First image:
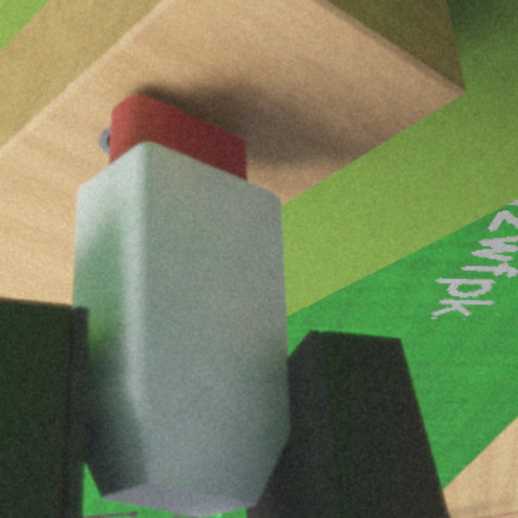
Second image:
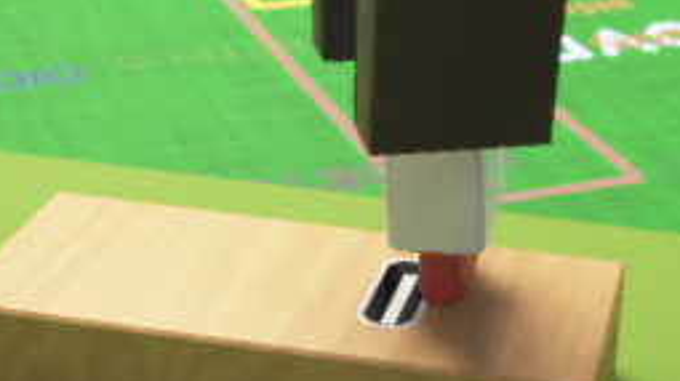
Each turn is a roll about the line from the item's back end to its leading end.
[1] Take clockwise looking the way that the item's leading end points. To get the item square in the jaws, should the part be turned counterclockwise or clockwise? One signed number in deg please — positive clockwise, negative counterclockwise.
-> -23.8

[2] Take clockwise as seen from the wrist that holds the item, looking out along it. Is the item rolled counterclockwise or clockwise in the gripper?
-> Clockwise

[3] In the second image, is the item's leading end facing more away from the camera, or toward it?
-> Away
